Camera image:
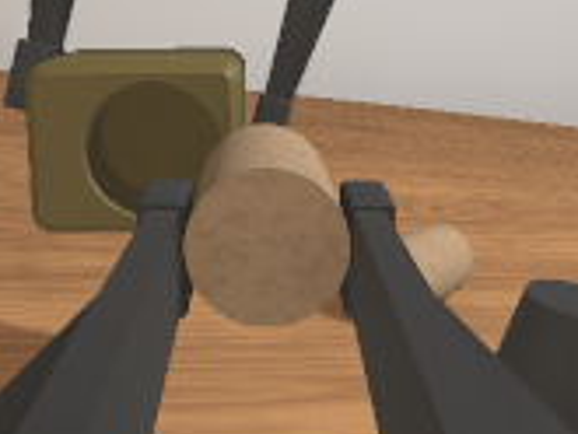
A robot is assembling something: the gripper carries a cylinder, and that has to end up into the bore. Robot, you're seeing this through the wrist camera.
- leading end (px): (264, 186)
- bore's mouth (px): (151, 151)
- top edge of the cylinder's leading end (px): (264, 124)
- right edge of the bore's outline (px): (218, 151)
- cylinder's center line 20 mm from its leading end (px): (265, 207)
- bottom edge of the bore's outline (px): (153, 216)
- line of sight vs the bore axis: 13°
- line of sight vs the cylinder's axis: 12°
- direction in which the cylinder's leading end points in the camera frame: [-0.02, -0.23, 0.97]
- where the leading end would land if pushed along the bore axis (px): (264, 183)
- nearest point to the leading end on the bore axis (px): (149, 154)

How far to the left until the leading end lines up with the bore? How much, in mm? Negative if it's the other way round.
25

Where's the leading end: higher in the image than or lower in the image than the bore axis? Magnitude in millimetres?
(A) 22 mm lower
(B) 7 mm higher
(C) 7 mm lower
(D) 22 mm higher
C

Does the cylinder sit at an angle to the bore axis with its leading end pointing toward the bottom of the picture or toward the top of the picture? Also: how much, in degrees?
1° down

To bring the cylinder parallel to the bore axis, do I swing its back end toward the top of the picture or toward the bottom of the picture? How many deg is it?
1° down

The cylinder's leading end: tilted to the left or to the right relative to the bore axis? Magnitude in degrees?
1° left
